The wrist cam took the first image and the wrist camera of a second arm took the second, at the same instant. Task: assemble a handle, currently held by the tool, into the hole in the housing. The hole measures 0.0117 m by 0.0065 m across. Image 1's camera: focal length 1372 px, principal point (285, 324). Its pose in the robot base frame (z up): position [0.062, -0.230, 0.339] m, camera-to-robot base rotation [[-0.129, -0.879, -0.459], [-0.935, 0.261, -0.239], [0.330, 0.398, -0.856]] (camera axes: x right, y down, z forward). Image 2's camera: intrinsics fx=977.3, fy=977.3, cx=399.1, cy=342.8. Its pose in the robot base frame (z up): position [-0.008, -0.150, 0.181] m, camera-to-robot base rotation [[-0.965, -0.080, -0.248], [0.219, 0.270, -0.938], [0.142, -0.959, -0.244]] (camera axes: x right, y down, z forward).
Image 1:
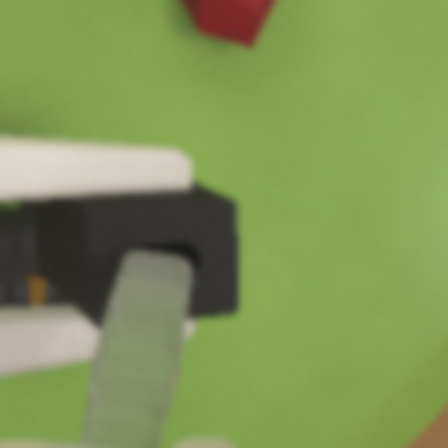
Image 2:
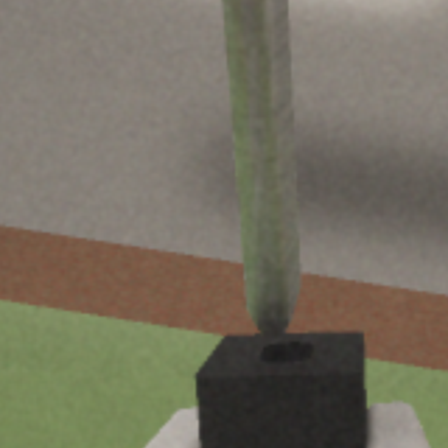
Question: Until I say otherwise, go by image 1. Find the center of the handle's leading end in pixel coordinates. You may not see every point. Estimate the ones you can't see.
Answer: (157, 264)
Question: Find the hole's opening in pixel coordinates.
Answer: (165, 263)
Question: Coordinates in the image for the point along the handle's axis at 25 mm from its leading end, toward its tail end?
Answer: (148, 309)
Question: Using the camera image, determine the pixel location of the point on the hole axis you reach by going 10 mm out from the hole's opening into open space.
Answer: (185, 277)
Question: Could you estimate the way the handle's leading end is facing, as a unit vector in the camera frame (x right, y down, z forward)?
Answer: [-0.04, -0.28, 0.96]
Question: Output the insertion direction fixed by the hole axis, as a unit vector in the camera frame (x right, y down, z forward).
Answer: [-0.38, -0.24, 0.89]
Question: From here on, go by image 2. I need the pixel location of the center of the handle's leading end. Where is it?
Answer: (276, 324)
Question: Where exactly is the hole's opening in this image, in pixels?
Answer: (287, 352)
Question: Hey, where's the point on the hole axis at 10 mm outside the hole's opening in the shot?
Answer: (283, 271)
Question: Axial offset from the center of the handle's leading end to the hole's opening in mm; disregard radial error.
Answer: 4 mm
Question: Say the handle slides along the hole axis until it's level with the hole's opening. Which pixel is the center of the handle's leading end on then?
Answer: (277, 356)
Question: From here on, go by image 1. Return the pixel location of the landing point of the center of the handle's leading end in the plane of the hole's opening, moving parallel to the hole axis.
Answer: (150, 258)
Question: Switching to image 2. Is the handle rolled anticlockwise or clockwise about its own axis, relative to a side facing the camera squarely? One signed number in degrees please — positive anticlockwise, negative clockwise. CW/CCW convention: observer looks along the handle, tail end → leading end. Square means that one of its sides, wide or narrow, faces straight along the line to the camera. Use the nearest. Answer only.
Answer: -16.1
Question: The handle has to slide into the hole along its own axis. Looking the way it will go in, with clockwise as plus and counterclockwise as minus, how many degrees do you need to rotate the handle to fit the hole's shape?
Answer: -9.8°
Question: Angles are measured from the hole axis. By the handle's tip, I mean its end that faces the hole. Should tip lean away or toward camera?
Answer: toward
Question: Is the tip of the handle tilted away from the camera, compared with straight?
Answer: Yes
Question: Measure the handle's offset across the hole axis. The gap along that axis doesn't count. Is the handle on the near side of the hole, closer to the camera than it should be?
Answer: Yes
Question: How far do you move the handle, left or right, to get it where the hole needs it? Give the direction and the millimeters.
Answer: 1 mm right
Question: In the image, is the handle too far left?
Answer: Yes
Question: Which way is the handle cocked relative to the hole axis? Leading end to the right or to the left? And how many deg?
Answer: 0.6° right
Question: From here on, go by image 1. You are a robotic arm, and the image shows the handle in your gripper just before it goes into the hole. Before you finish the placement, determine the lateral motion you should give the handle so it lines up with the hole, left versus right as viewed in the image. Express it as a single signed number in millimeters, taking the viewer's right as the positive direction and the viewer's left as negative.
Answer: +2 mm
